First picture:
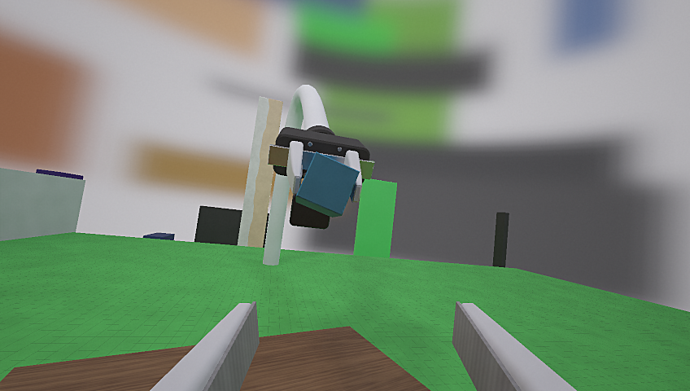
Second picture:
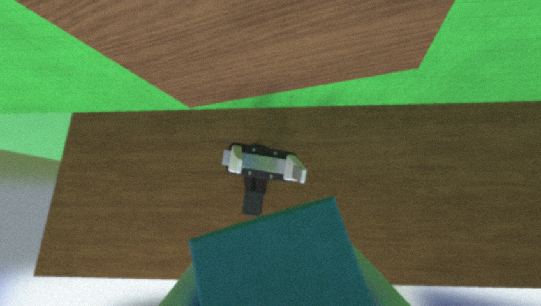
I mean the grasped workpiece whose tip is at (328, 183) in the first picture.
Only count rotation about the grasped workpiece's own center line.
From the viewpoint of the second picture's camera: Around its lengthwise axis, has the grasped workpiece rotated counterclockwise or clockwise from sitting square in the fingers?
counterclockwise

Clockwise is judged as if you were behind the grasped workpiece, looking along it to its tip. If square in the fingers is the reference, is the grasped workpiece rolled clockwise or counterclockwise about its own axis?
counterclockwise

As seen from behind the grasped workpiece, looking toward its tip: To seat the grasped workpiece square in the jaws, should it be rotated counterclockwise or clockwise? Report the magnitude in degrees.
16° clockwise
